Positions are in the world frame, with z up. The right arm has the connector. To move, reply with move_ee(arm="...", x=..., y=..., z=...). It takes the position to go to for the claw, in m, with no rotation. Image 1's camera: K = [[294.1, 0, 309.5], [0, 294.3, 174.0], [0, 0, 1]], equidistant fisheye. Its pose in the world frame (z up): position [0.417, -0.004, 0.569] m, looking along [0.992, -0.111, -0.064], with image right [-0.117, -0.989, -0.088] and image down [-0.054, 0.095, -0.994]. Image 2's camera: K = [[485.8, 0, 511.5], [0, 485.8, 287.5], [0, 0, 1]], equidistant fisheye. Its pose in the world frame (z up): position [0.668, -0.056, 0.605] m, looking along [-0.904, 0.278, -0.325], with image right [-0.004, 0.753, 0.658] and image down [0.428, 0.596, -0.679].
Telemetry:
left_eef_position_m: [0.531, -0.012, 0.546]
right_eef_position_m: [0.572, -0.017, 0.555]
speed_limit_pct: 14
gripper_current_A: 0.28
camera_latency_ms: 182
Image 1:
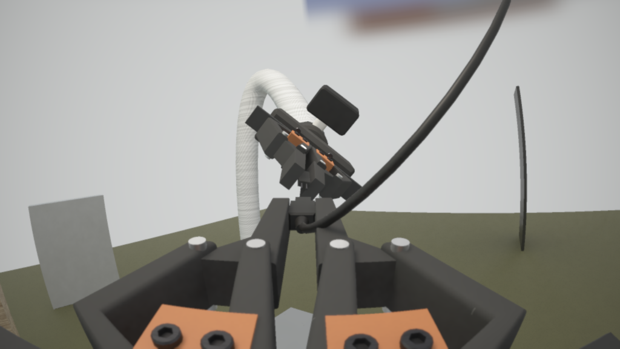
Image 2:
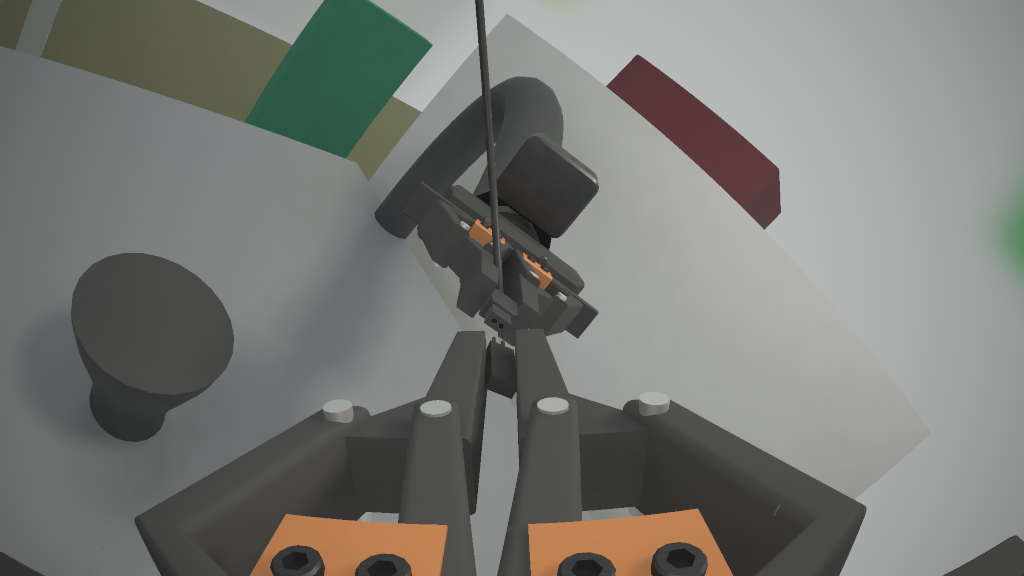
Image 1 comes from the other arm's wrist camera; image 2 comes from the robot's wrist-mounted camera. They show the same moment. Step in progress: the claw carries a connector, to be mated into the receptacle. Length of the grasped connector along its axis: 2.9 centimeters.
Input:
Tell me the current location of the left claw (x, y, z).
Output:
[0.531, -0.012, 0.546]
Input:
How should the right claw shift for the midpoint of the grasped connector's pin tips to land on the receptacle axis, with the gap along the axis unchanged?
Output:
move_ee(arm="right", x=0.572, y=-0.017, z=0.554)
